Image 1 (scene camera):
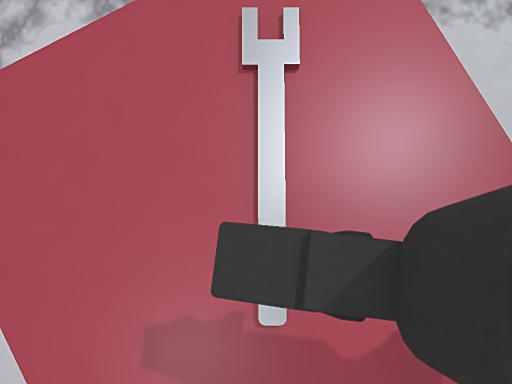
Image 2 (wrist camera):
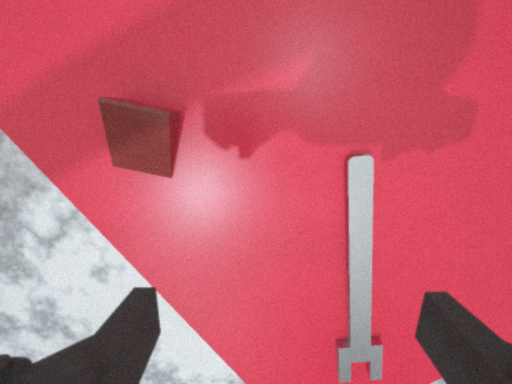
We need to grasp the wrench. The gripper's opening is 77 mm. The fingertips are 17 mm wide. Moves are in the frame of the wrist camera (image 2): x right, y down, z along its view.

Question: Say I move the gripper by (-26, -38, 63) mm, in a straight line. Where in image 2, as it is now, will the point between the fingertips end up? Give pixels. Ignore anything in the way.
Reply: (225, 186)

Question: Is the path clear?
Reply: Yes
